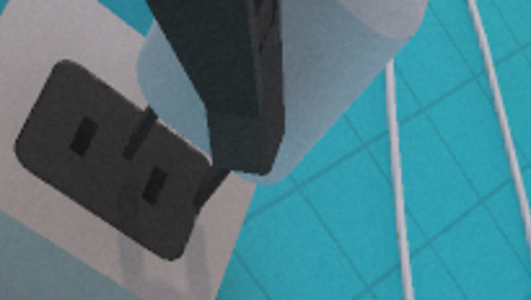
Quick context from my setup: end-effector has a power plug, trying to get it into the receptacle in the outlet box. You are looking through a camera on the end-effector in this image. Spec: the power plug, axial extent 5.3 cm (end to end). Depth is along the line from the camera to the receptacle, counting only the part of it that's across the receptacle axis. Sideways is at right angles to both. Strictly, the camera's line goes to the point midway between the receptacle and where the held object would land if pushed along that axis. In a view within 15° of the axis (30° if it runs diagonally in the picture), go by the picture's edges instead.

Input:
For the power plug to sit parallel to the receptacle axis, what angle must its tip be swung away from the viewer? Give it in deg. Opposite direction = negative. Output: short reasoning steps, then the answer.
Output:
If it were straight, the power plug would be seen about 44° from end-on
It's seen about 44° from end-on
Its top leans 44 - 44 = 0°
So: 0

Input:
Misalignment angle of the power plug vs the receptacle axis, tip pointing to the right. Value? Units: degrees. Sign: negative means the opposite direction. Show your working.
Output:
Tip at (166, 170)
30 mm back along its center line: (262, 34)
If it were straight, that would be at (262, 34)
The difference has a component of 0.1 px to the right
At about 8.27 px/mm, that's 0.1 / 8.27 = 0.0 mm
Its top leans asin(0.0 / 30) = 0° that way
So: 0

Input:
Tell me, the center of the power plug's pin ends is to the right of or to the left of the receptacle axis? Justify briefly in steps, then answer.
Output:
Tip at (166, 170), receptacle at (120, 161)
Gap along the axis ≈ 3.9 mm
Pushed straight in, it lands at (156, 184)
Its miss has a component of 43.3 px to the right
Scale that way ≈ 6.75 px/mm
Offset = 43.3 / 6.75 = 6.4 mm
So: right

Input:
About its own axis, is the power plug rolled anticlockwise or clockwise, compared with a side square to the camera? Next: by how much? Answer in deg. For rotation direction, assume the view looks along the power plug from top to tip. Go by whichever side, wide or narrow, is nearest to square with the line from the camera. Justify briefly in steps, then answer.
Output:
Across its tip, its midline runs from (127, 142) to (204, 197)
Square to the camera, that would run from (129, 137) to (202, 201)
So it's rolled about 9° anticlockwise
So: 9 degrees anticlockwise
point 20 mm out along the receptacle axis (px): (174, 75)
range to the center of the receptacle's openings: 16.4 cm
